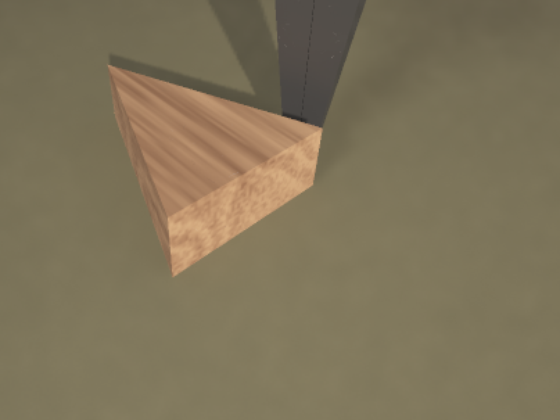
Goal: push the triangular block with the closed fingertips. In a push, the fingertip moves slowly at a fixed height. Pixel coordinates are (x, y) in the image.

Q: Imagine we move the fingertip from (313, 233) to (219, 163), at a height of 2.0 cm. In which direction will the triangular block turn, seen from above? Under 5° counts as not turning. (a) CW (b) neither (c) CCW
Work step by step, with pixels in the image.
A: In the image, it goes mostly left.
The center of mass is at (195, 156). Projected to the push's height, it's at (195, 144).
The push's line passes through the center of mass.
Pushing left, through the center of mass, slides it with almost no turn.
Answer: b
